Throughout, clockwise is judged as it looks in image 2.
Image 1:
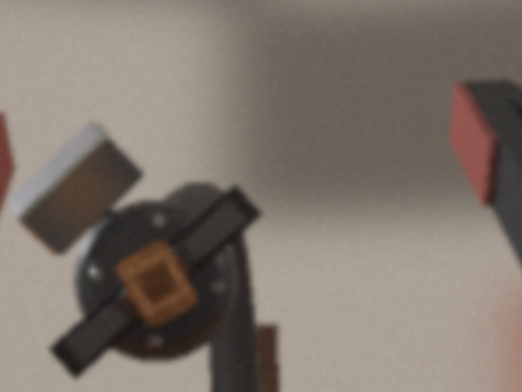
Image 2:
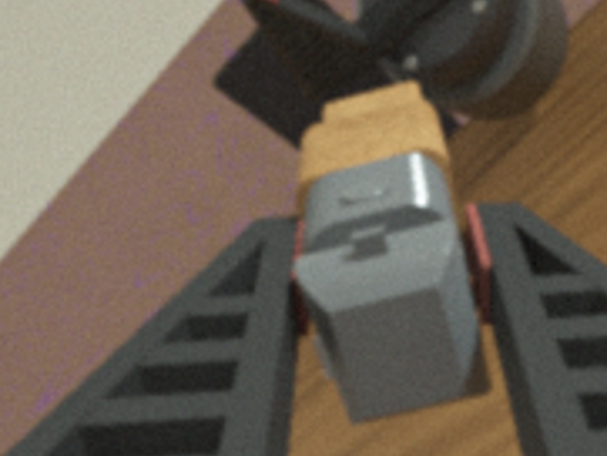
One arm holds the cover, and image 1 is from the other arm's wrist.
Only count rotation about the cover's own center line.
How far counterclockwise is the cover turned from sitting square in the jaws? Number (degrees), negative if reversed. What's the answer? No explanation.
+12
